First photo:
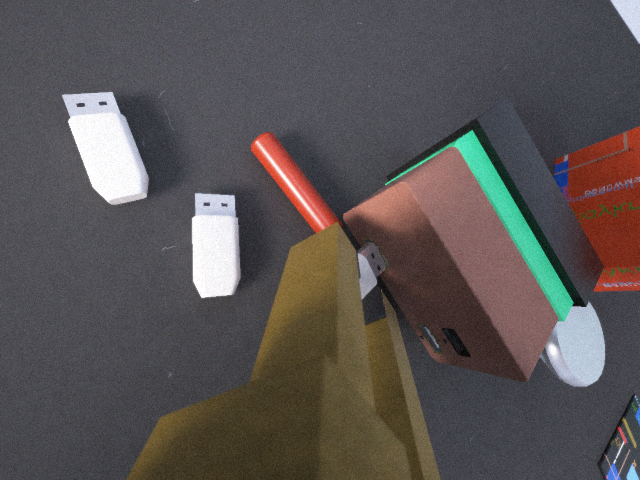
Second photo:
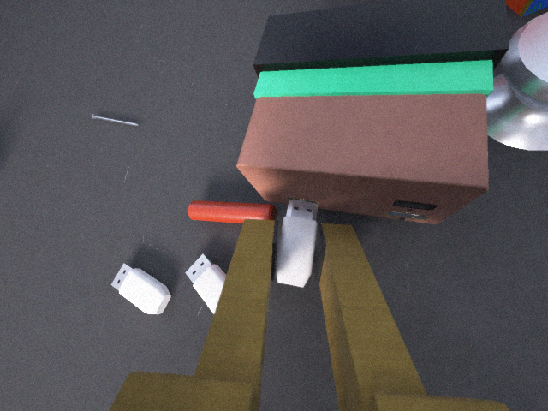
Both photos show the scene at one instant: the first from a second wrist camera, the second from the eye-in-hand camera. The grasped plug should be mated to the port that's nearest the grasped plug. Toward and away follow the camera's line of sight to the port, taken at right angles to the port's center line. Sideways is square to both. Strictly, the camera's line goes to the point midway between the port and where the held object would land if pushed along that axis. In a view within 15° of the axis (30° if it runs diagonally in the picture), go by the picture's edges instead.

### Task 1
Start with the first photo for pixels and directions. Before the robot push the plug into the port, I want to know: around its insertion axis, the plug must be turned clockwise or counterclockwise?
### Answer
Counterclockwise
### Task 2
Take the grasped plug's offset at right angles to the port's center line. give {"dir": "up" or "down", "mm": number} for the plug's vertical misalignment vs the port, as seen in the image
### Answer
{"dir": "down", "mm": 0.9}
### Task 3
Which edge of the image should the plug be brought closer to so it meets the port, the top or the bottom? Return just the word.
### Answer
top
